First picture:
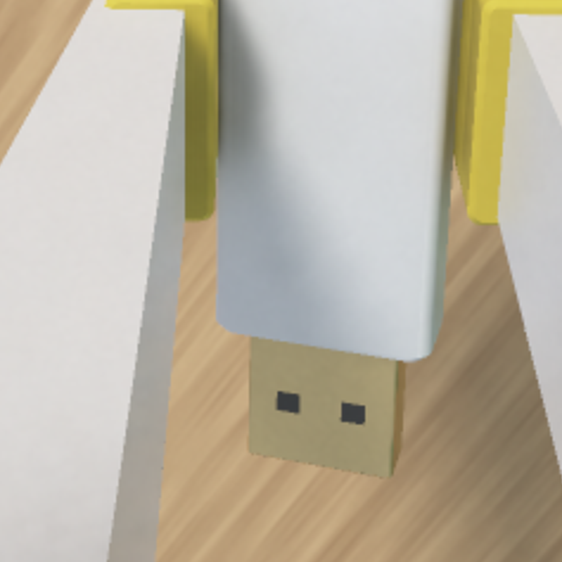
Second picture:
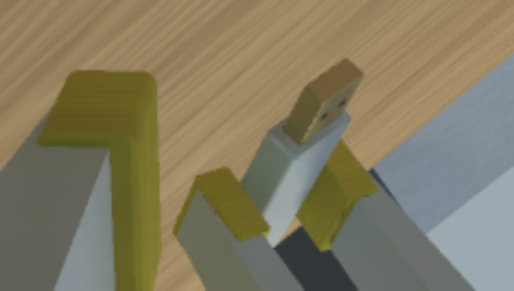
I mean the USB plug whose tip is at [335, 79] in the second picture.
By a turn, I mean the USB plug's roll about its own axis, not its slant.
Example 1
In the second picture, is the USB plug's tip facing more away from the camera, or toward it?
toward

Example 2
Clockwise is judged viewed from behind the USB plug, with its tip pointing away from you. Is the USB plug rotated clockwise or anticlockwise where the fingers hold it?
clockwise

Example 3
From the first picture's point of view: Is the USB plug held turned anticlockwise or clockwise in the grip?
clockwise

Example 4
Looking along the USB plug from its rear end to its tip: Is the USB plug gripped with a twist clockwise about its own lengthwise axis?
yes
